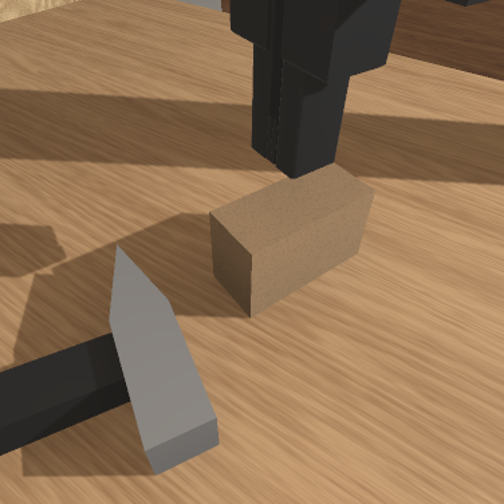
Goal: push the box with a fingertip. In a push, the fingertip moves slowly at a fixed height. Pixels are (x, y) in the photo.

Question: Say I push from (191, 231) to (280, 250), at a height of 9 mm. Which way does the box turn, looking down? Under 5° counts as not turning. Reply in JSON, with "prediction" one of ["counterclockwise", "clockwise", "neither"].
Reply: {"prediction": "counterclockwise"}
